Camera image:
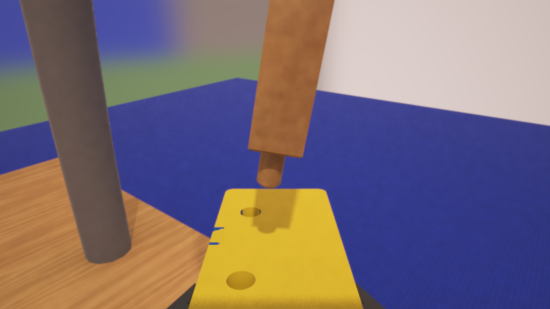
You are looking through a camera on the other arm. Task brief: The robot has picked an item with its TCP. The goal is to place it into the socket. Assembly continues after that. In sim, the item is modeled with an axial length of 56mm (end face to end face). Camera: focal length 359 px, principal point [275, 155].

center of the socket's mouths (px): [246, 240]
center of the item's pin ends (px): [269, 157]
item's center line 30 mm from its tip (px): [295, 3]
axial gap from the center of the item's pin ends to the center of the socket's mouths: 18 mm
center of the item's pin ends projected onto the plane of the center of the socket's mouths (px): [269, 232]
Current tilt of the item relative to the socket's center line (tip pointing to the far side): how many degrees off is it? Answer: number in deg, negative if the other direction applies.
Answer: 3
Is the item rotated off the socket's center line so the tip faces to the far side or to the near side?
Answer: far side
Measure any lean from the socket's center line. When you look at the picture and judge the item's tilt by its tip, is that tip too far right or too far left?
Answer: The tip is too far left.
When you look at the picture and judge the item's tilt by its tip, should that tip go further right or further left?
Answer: The tip should go further right.
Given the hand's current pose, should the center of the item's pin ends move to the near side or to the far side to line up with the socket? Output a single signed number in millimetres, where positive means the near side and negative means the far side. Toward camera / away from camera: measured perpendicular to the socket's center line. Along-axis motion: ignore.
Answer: 3
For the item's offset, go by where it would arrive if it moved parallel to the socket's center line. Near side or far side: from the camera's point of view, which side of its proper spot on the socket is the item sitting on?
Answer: Far side
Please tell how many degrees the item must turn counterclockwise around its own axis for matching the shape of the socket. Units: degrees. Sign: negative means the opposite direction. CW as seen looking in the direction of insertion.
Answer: 0
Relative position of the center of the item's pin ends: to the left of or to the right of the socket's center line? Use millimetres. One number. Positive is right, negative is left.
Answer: 5
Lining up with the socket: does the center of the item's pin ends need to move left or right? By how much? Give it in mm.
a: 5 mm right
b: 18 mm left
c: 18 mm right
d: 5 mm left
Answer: d
